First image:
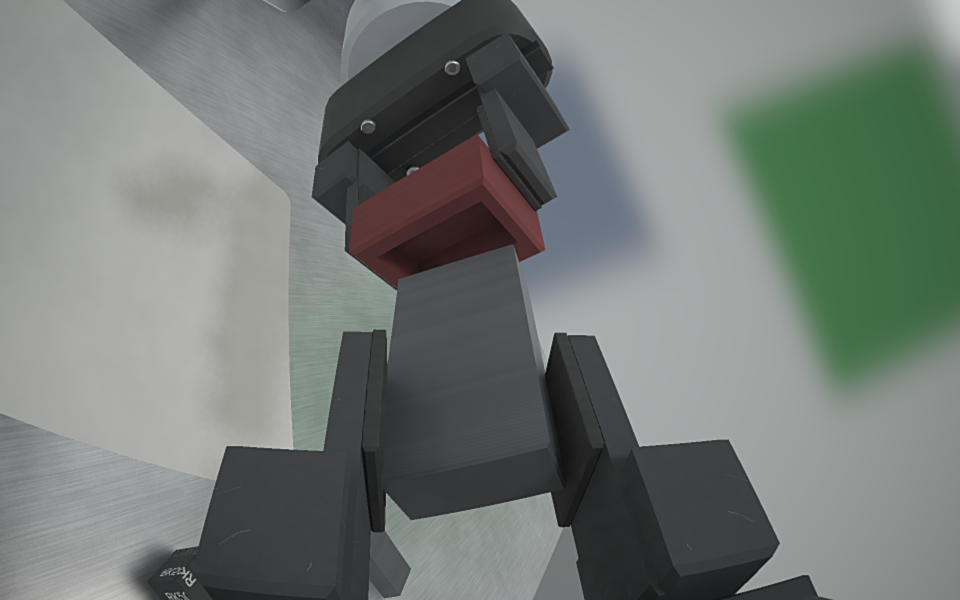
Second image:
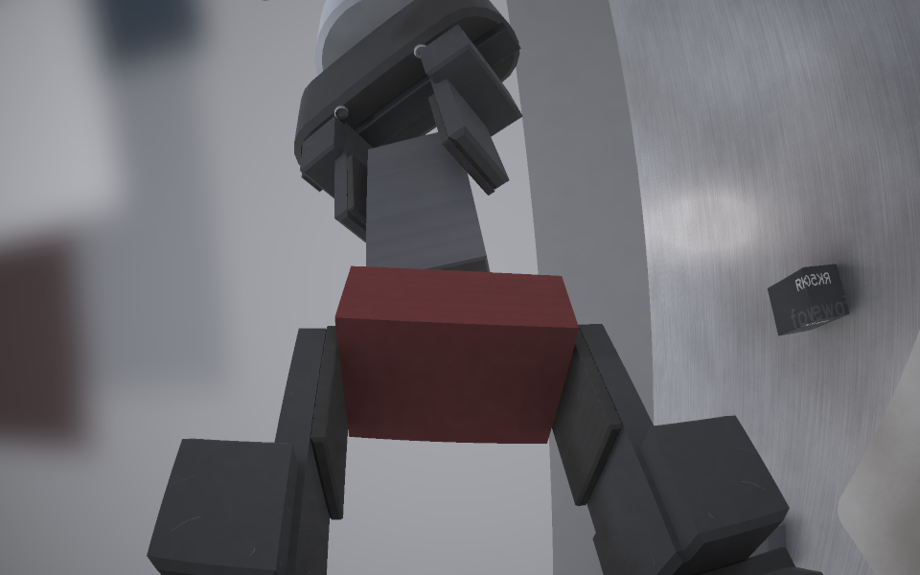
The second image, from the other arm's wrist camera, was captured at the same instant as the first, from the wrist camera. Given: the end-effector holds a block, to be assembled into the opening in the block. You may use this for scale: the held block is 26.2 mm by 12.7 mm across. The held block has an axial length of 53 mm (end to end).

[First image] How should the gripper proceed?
Tilt the block's back end 16 deg to the far side, pivoting on its leading end. Twist it 15 deg counterclockwise, as seen from its back end. Move the block 3.5 mm left and 2.1 mm to the far side. Then push it straight in.
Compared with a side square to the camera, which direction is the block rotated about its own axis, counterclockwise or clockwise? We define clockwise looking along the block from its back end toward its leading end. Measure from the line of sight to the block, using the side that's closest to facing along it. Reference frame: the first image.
counterclockwise
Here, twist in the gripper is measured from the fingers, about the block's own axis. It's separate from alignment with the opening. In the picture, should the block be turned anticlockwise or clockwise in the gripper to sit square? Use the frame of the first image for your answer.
clockwise
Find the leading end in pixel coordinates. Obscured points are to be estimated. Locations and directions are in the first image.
(464, 283)
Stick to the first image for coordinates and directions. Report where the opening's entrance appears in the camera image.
(446, 249)
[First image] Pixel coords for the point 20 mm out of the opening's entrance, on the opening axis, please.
(450, 317)
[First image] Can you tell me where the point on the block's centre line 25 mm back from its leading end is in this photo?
(467, 360)
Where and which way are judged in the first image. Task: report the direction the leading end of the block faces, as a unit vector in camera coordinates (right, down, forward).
[-0.04, -0.60, 0.80]
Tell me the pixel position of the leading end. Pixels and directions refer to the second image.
(432, 289)
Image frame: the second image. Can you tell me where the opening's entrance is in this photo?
(451, 325)
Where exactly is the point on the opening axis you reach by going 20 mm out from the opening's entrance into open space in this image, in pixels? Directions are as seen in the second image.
(451, 271)
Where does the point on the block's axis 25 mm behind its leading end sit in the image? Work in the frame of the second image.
(423, 215)
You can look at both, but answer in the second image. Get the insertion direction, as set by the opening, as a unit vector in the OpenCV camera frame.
[0.00, 0.55, -0.83]
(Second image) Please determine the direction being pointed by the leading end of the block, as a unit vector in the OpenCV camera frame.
[0.12, 0.75, -0.65]
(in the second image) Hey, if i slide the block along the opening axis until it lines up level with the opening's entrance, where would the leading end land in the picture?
(430, 324)
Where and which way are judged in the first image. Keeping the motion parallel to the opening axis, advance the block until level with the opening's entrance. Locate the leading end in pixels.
(461, 242)
